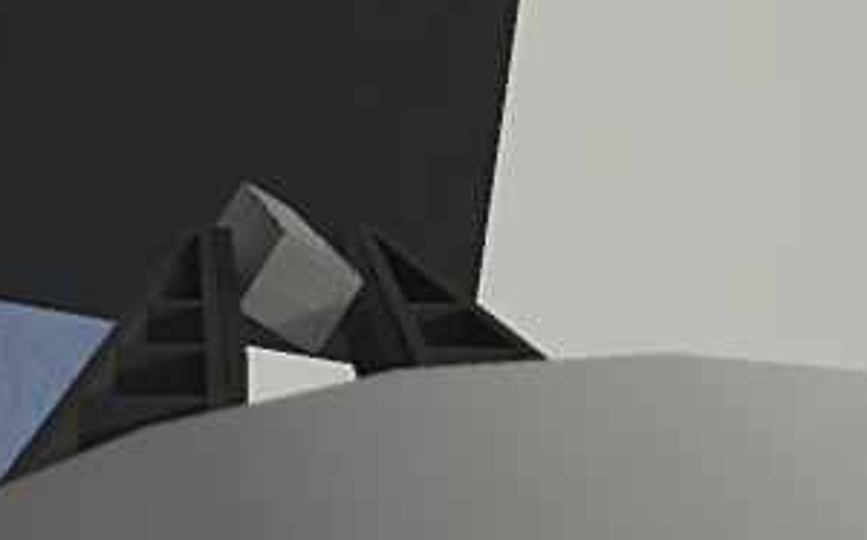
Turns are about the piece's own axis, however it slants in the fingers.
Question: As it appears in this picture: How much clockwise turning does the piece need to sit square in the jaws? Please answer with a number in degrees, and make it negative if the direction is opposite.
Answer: -31
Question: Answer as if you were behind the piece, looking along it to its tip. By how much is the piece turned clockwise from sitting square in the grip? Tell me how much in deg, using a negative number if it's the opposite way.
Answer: 31
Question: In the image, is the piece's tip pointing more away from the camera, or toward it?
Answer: away
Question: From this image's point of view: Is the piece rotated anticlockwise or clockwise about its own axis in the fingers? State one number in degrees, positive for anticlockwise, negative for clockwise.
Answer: -31
